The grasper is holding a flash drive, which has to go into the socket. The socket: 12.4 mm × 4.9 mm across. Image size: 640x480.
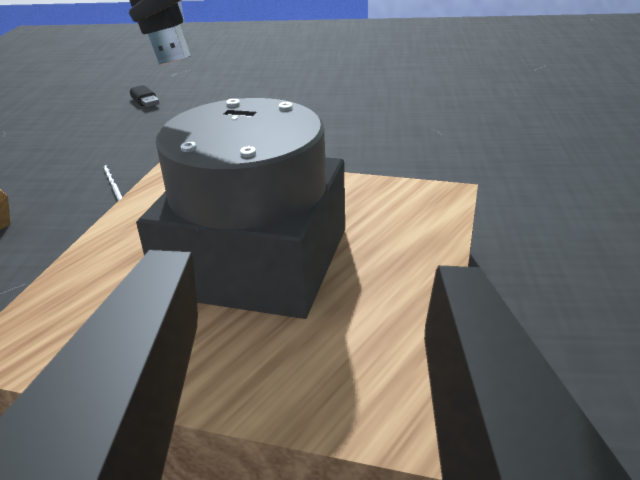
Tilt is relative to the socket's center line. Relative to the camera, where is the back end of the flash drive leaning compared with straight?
Away from the camera
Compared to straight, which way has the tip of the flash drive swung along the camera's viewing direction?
Toward the camera
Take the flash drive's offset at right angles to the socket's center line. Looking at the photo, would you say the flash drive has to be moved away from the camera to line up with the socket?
No
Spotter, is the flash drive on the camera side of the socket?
No
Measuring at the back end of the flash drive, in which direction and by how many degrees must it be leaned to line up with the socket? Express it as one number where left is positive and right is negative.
-11°
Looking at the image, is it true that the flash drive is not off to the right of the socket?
Yes
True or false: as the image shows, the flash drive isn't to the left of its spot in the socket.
False
